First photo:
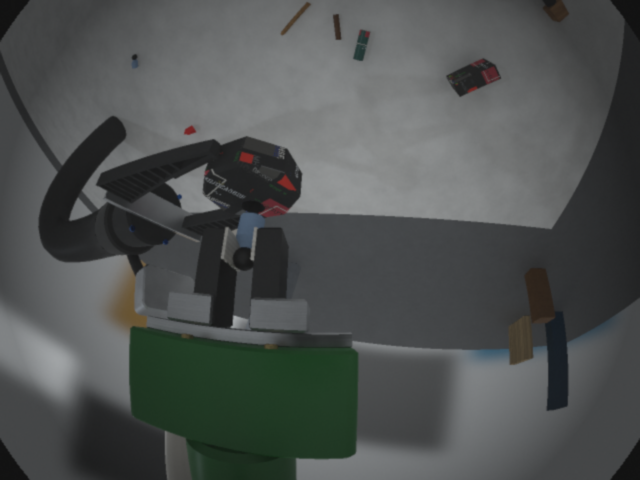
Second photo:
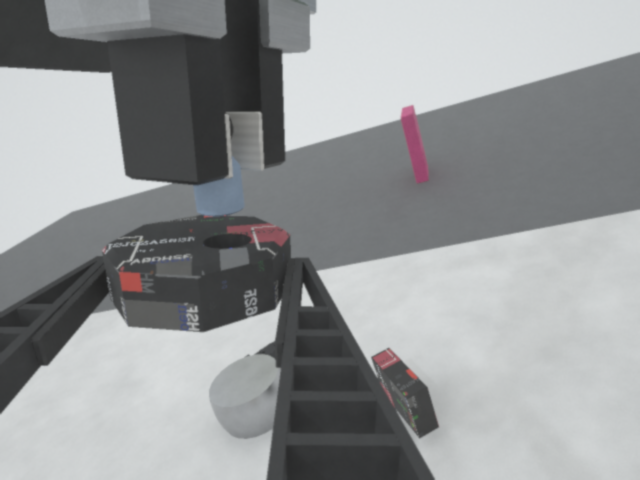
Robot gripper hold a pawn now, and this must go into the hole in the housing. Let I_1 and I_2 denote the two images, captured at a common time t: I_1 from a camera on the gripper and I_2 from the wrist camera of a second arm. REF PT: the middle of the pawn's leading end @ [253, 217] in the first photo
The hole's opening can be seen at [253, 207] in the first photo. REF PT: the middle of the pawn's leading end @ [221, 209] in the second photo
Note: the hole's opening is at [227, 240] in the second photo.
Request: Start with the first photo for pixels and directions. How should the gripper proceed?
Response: Tilt the pawn's tail end 3 degrees right, pivoting on its leading end. Shift the pawn 0.9 mm left and 3.3 mm away from the camera. Then push it straight in.
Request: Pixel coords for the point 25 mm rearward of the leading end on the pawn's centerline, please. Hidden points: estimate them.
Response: [243, 266]
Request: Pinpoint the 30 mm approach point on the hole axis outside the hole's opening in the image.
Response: [244, 262]
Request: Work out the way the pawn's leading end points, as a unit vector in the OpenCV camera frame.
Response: [0.09, -0.92, 0.37]
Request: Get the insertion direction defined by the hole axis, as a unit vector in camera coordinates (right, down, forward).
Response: [0.02, -0.93, 0.37]
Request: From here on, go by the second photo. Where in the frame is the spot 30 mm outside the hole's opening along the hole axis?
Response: [217, 124]
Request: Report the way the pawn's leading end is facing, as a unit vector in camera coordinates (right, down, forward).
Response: [0.05, 0.93, 0.36]
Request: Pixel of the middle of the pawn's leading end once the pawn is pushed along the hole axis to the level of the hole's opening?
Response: [223, 237]
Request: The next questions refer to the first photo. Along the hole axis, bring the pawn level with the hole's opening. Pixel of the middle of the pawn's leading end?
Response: [255, 204]
